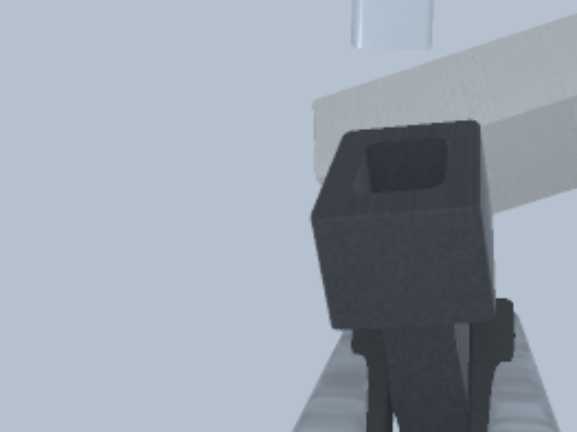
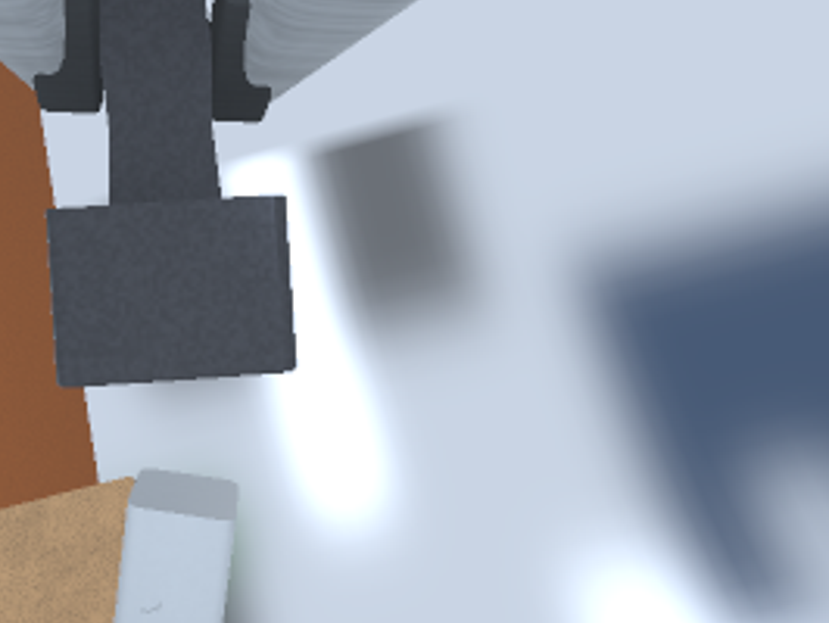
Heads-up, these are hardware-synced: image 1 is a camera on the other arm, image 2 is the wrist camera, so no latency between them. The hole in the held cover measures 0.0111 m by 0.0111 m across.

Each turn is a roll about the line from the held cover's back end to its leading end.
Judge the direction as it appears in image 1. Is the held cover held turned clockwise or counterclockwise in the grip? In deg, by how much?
0°

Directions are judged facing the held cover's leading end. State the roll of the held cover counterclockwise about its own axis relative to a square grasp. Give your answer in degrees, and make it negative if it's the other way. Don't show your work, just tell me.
0

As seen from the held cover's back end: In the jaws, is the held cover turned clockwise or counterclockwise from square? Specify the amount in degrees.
0°
